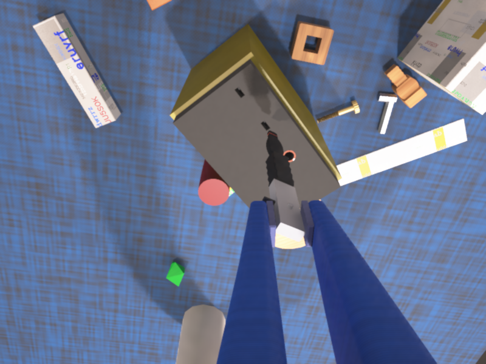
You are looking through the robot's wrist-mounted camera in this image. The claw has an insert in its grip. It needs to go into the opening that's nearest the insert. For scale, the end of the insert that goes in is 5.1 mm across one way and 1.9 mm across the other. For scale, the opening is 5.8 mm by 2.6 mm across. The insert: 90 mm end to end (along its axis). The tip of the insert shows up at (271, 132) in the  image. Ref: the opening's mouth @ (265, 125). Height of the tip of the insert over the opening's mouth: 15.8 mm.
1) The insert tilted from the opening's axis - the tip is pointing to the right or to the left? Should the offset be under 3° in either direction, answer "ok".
ok
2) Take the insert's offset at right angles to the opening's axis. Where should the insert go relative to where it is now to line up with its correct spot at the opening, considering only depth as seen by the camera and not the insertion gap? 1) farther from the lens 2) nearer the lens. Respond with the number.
1
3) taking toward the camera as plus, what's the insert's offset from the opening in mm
+1.8 mm
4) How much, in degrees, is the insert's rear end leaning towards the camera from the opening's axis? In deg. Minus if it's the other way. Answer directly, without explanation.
-1
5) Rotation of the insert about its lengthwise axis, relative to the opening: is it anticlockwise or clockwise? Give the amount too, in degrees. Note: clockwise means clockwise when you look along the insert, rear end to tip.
Unclear from this view: somewhere between 8° anticlockwise and 37° anticlockwise. A closer look or another angle would help.
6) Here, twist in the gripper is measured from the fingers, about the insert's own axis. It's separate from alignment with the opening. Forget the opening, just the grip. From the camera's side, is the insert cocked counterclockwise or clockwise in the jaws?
clockwise
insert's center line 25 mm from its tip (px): (275, 151)
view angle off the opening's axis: 22°
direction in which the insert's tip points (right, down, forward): [-0.01, -0.51, 0.86]
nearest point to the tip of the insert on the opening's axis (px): (267, 136)
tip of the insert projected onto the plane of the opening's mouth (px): (269, 122)
